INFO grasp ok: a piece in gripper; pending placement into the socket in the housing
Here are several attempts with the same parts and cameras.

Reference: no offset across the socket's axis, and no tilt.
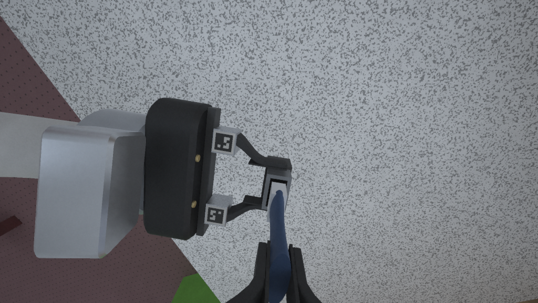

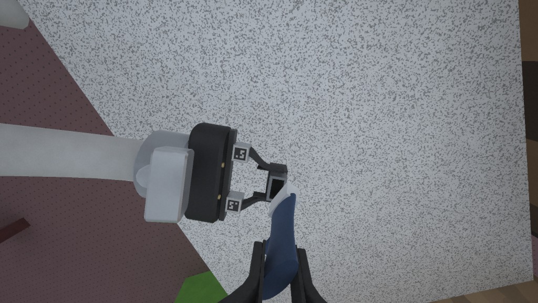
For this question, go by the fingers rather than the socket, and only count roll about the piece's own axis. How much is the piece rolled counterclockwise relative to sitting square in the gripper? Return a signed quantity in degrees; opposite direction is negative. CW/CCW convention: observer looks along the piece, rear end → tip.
-27
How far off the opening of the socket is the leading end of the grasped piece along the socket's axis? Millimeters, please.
Can't tell exactly at this size: roughly 45 to 67 mm. A closer look would help.

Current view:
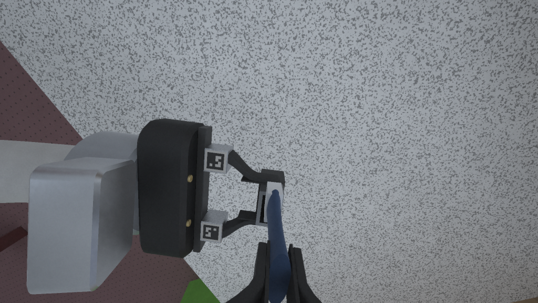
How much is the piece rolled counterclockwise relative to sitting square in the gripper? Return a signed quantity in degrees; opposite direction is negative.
3
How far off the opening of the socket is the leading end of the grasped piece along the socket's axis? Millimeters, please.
0.3 mm

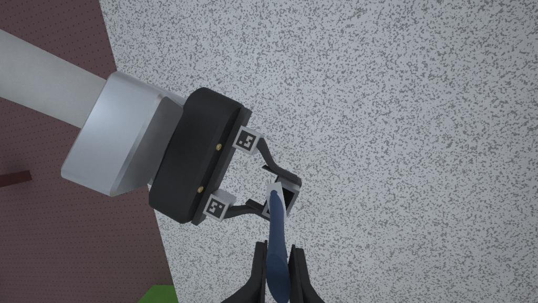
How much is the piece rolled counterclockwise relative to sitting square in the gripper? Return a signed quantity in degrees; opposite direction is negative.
20
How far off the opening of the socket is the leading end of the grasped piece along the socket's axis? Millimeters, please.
2.2 mm

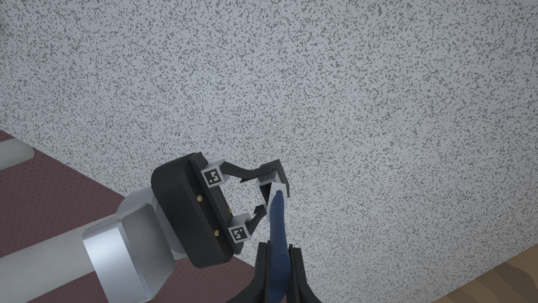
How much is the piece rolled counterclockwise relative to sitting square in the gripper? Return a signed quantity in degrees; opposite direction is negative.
0
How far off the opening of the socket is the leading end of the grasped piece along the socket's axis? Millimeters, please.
18.6 mm

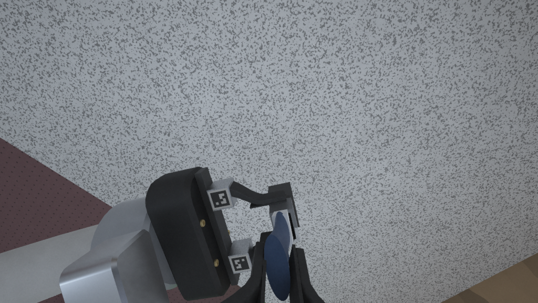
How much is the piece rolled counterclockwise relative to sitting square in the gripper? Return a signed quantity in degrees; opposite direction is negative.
21
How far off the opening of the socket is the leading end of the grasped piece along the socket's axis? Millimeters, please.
3.5 mm

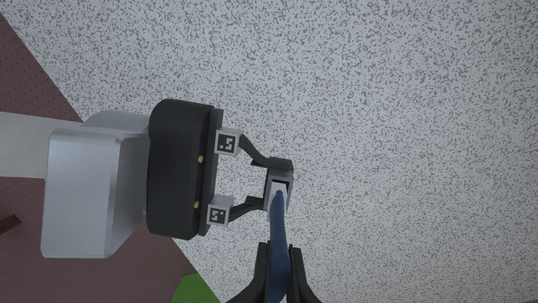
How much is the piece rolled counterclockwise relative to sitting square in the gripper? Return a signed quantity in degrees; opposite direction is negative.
0
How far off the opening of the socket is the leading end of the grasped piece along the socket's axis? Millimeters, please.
2.8 mm

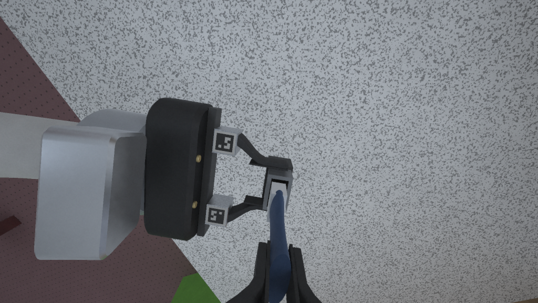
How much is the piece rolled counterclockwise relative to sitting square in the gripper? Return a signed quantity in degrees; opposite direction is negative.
0
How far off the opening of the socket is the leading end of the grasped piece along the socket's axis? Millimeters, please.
1.4 mm
